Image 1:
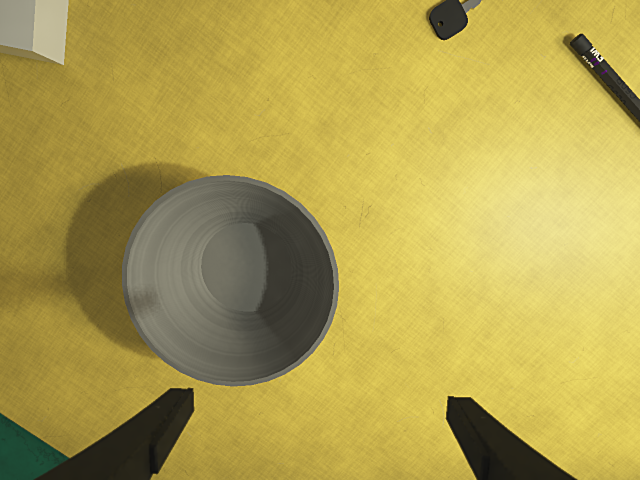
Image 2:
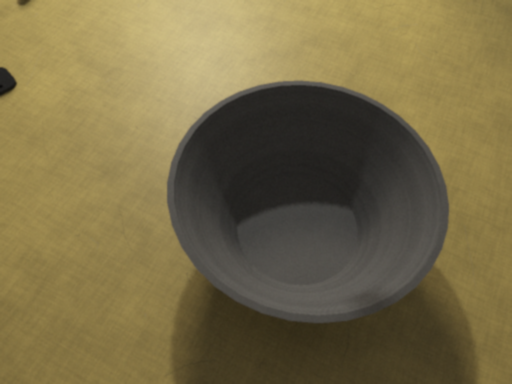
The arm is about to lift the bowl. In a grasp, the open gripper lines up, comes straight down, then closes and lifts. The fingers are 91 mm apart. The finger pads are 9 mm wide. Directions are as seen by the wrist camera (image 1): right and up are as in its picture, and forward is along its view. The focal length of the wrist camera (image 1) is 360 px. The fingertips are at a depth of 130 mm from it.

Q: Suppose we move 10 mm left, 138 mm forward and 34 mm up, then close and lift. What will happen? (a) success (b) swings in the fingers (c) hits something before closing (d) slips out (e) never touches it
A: b
